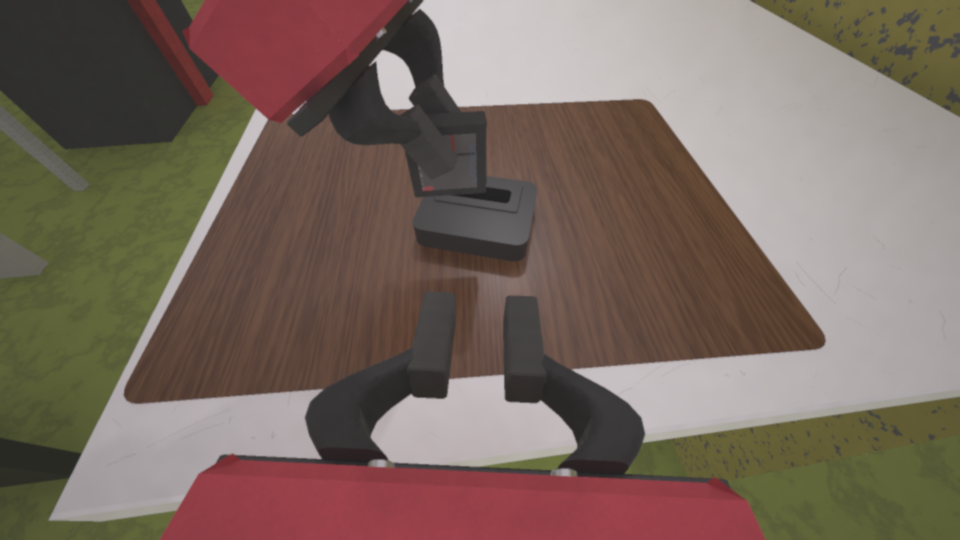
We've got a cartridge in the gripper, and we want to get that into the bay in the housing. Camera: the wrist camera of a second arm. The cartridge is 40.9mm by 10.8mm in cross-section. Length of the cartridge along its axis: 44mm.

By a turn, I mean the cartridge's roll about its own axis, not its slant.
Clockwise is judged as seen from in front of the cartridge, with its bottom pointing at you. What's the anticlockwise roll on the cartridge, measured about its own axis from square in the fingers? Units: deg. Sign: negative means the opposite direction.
-18

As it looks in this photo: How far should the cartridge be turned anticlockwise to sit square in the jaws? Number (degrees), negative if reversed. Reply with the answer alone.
-18

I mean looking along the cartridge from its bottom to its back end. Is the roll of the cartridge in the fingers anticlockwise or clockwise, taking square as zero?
Clockwise
